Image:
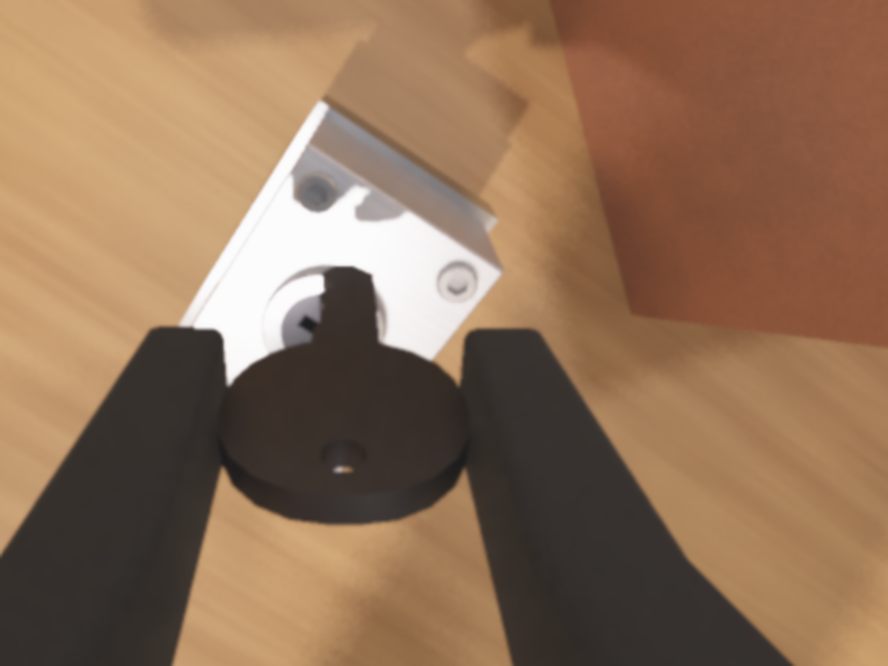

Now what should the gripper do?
Tilt the grasped key's back end 4° left and 3° towards the camera, pivoting on its tip. Twist it 33° clockwise, as seen from its back end. Shift the grasped key 1.4 mm left and 15.3 mm away from the camera. Then guide it straight in.
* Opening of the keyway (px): [322, 332]
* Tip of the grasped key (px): [344, 271]
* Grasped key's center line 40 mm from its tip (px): [343, 470]
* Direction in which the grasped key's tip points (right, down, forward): [0.01, -0.41, 0.91]

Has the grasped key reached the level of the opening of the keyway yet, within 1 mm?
No
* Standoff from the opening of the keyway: 10.0 mm
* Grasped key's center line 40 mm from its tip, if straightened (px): [314, 443]
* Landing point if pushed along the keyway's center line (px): [348, 247]
